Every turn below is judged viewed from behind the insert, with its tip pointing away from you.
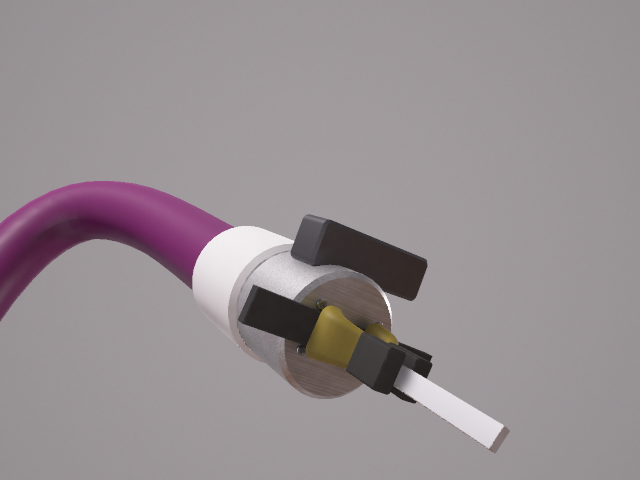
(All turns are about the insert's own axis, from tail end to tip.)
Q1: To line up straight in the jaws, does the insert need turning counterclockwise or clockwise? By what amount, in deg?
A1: clockwise, 15 degrees
